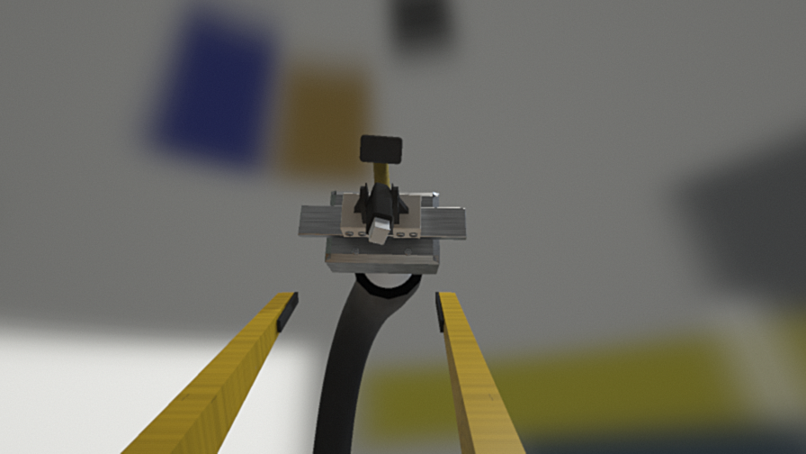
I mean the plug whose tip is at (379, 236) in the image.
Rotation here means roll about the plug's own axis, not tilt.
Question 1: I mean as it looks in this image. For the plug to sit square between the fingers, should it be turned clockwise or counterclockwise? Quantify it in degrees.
19 degrees counterclockwise
